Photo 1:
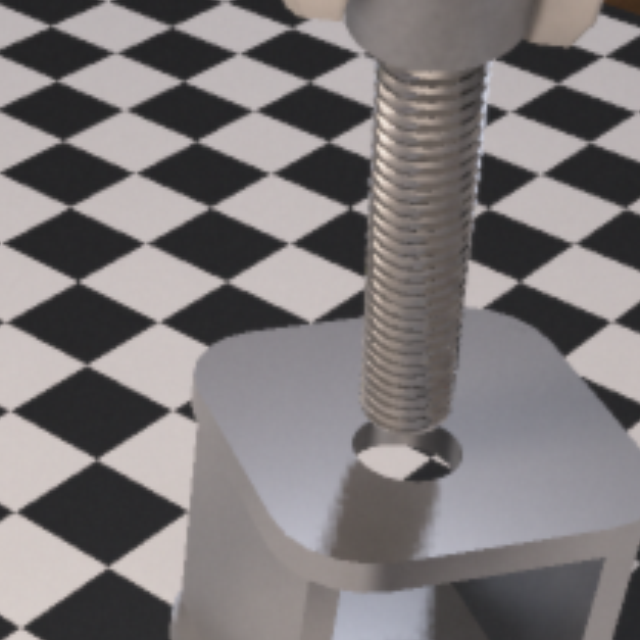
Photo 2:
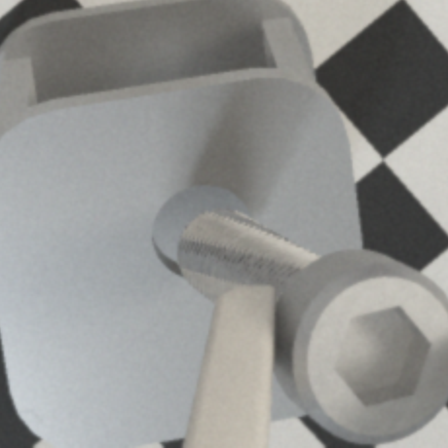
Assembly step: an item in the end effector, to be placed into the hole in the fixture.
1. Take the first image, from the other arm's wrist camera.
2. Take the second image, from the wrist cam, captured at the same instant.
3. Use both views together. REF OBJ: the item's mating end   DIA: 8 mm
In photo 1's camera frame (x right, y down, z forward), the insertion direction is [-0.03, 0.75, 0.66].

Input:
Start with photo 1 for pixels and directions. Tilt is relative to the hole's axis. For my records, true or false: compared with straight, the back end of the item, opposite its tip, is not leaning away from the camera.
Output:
True
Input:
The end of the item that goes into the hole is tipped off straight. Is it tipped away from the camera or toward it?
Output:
away
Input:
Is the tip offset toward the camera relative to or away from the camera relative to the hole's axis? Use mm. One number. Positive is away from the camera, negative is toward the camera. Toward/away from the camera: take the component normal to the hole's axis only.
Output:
-0.7
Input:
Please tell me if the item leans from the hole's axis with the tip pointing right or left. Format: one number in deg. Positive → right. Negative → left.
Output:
3.5
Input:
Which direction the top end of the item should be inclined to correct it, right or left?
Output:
It should be inclined to the right.
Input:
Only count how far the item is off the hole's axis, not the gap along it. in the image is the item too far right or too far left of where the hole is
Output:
too far left
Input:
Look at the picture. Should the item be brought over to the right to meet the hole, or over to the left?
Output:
right
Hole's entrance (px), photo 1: (407, 448)
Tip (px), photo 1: (406, 401)
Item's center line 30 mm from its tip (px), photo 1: (427, 129)
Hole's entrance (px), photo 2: (202, 232)
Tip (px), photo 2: (217, 250)
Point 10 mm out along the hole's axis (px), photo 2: (210, 276)
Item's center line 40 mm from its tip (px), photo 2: (349, 334)
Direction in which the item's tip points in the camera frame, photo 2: [-0.32, 0.03, 0.95]
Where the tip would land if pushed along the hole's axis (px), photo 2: (213, 228)
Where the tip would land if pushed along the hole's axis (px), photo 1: (397, 451)
